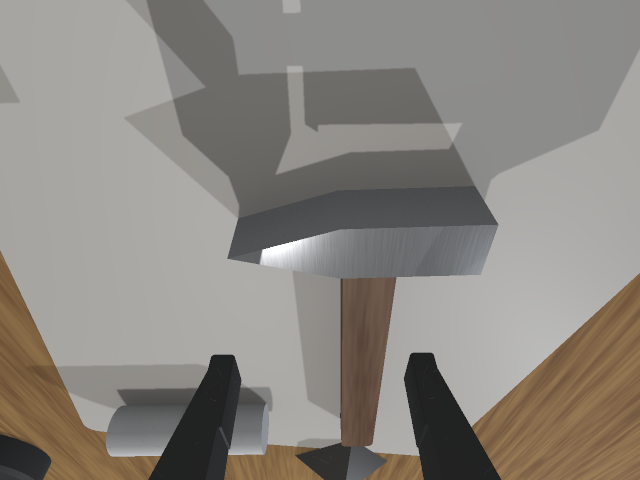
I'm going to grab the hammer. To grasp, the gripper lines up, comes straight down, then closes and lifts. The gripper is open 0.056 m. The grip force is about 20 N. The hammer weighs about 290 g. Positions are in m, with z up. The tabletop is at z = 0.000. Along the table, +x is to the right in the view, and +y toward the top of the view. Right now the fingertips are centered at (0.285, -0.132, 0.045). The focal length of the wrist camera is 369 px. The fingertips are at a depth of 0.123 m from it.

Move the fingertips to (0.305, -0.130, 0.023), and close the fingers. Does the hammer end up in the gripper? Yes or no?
No

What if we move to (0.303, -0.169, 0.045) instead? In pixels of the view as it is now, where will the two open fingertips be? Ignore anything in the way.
(295, 416) and (436, 415)

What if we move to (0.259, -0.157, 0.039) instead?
(182, 387) and (325, 386)

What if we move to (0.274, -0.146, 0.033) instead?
(220, 358) and (367, 356)
